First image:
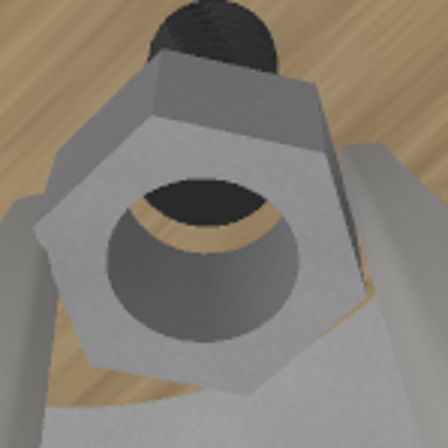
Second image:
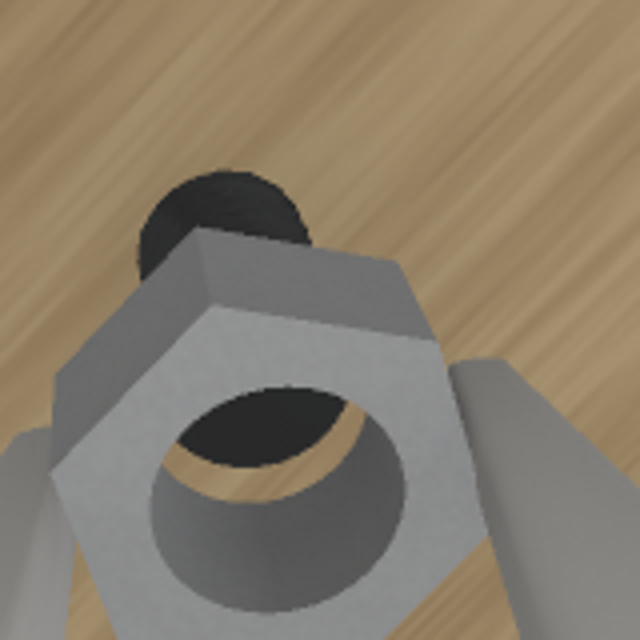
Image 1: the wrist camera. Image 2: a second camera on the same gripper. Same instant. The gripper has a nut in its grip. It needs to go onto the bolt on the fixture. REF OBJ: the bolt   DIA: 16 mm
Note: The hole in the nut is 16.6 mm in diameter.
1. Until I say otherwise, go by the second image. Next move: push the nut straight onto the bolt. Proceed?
Yes. It's lined up and straight, so guide it straight on.

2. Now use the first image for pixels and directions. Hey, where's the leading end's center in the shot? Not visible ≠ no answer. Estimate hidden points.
(207, 180)

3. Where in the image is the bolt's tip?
(206, 163)

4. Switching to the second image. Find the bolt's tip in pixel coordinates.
(254, 381)

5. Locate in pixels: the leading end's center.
(256, 402)

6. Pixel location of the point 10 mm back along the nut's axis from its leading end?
(272, 473)

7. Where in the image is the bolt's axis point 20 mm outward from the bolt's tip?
(288, 529)

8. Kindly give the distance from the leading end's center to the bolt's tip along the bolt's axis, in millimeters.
3.4 mm

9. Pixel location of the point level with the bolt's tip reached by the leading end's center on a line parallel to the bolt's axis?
(251, 381)

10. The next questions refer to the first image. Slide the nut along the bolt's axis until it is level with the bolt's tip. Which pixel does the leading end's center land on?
(208, 163)
